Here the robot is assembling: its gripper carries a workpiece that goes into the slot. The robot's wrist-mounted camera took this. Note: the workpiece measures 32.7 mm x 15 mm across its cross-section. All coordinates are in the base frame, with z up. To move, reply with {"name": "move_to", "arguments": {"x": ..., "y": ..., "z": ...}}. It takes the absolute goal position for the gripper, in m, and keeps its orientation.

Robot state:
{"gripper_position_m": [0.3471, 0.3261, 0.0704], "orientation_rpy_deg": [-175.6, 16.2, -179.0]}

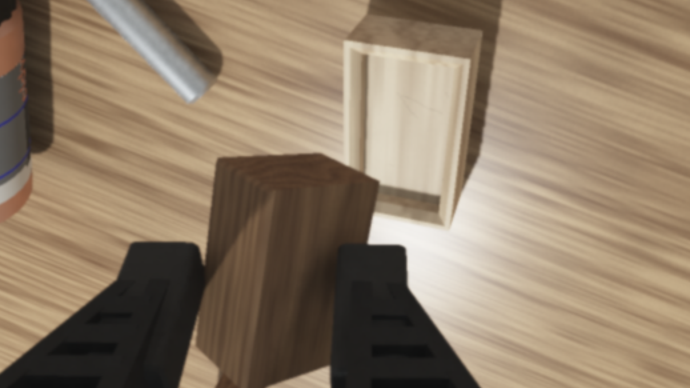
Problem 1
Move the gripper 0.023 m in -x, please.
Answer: {"name": "move_to", "arguments": {"x": 0.3241, "y": 0.3261, "z": 0.0704}}
